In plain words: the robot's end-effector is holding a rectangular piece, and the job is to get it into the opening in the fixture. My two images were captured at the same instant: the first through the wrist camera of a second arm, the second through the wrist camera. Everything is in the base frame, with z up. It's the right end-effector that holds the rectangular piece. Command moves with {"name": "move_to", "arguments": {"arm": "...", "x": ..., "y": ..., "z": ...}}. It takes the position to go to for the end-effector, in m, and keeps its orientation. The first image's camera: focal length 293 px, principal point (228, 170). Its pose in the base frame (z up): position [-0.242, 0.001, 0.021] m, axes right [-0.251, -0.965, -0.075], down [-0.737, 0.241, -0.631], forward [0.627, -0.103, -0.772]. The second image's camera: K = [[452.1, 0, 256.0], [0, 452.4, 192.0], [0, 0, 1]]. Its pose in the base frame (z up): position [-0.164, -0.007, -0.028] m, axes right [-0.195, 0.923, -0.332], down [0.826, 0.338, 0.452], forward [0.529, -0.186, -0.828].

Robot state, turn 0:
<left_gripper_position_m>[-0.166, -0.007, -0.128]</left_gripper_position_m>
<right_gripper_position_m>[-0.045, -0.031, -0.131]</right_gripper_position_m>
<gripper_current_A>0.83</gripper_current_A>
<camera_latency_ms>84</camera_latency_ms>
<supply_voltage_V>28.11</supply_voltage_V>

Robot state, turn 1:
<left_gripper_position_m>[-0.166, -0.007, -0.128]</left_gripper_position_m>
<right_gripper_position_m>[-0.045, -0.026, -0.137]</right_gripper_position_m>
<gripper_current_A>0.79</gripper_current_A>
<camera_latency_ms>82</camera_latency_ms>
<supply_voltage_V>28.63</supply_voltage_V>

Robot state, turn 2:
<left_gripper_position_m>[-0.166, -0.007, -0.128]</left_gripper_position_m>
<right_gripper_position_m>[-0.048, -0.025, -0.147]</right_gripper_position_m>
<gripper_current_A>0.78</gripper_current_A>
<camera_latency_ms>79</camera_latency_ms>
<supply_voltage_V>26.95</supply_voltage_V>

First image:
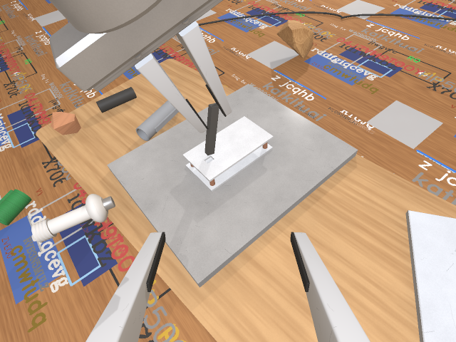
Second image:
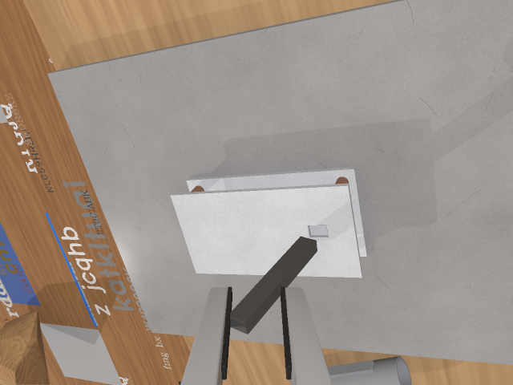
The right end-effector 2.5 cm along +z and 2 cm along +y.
{"name": "move_to", "arguments": {"arm": "right", "x": -0.048, "y": -0.005, "z": -0.122}}

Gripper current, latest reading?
0.78 A

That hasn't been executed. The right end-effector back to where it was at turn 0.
{"name": "move_to", "arguments": {"arm": "right", "x": -0.045, "y": -0.031, "z": -0.131}}
